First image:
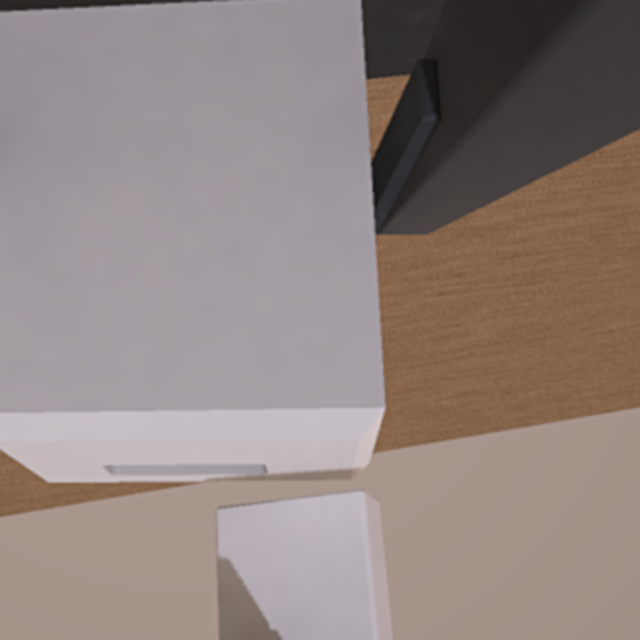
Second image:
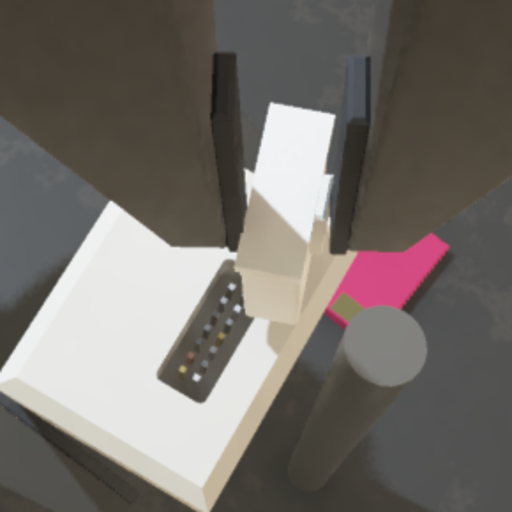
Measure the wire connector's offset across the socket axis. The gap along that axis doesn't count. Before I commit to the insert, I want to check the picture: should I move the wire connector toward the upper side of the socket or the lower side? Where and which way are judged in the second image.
Move it toward the lower side in the picture.
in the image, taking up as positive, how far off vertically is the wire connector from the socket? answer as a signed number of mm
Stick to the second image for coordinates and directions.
+9 mm
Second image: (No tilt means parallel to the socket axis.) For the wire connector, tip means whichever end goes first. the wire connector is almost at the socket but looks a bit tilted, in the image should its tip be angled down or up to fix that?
its tip should be angled up.
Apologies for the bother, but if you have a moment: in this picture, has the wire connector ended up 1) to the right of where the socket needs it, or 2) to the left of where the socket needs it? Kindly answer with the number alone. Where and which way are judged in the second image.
1
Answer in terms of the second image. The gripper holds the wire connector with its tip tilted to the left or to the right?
The tip is tilted to the right.
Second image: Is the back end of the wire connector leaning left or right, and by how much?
Left, 5°
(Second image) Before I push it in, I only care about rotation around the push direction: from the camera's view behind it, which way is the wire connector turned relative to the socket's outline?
Counterclockwise
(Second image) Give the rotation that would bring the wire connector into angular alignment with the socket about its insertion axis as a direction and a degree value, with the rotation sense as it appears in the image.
clockwise 18 deg
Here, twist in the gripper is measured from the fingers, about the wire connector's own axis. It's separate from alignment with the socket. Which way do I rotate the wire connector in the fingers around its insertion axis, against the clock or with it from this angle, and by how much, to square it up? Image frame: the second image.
Against the clock, 10°
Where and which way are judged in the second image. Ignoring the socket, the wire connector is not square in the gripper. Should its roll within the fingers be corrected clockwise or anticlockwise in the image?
Anticlockwise
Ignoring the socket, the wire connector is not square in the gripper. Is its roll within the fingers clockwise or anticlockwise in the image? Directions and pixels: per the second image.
Clockwise
